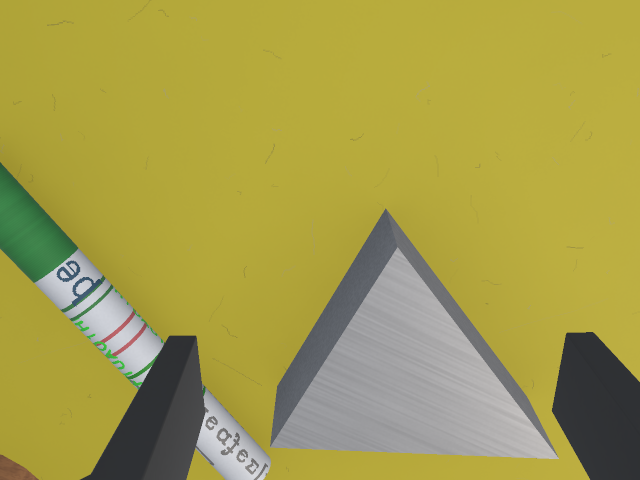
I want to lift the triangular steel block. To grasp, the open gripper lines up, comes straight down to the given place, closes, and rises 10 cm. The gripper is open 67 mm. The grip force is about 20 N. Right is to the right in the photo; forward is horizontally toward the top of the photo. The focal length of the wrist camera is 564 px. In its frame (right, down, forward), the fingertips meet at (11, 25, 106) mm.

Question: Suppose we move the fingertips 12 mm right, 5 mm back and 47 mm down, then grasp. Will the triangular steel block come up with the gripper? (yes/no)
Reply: no

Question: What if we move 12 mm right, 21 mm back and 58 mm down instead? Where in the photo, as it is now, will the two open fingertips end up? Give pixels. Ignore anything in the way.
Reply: (286, 315) and (512, 313)
